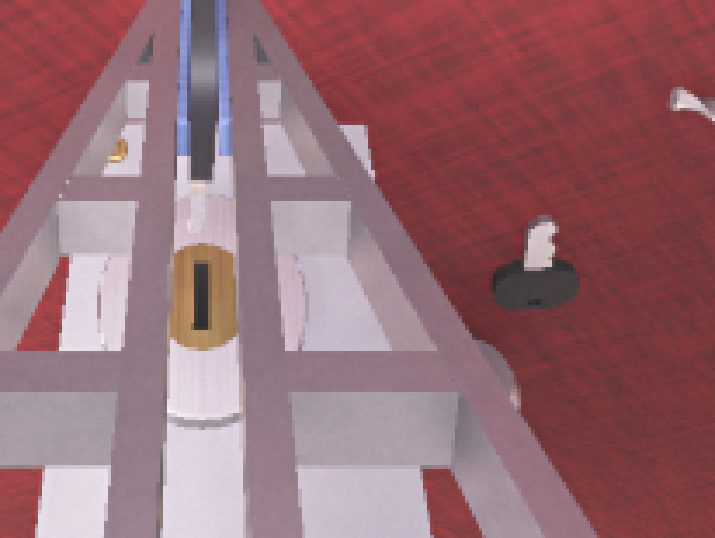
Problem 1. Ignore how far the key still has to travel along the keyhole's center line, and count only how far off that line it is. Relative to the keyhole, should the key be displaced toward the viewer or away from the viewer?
Toward the viewer
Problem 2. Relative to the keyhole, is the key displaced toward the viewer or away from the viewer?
Away from the viewer
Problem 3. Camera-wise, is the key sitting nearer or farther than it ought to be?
farther
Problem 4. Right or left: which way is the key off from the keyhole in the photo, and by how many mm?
Left, 0.8 mm
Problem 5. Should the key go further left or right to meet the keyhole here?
right
